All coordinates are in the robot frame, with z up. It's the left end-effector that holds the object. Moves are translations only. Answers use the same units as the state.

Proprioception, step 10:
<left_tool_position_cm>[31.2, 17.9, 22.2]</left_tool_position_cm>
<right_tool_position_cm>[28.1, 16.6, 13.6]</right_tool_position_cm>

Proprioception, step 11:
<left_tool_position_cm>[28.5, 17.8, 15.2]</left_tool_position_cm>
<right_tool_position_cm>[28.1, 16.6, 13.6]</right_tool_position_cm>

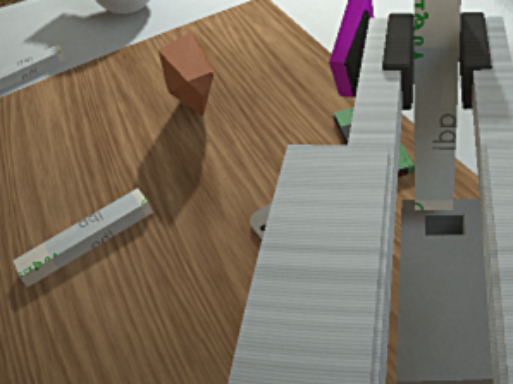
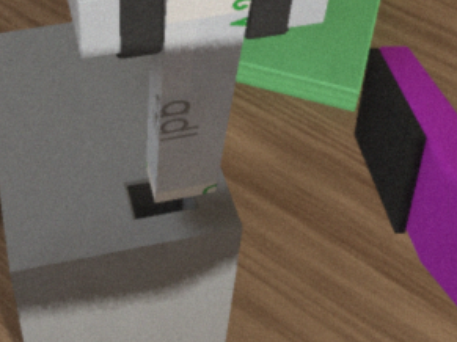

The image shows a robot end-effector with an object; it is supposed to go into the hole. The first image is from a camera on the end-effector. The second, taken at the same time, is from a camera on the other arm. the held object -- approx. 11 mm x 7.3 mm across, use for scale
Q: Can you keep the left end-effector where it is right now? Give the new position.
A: [28.5, 17.8, 15.2]

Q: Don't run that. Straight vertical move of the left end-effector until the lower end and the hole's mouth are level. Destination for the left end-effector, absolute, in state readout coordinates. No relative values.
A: [28.5, 17.8, 14.5]

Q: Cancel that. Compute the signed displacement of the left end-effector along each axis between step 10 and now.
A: [-2.7, -0.1, -7.0]
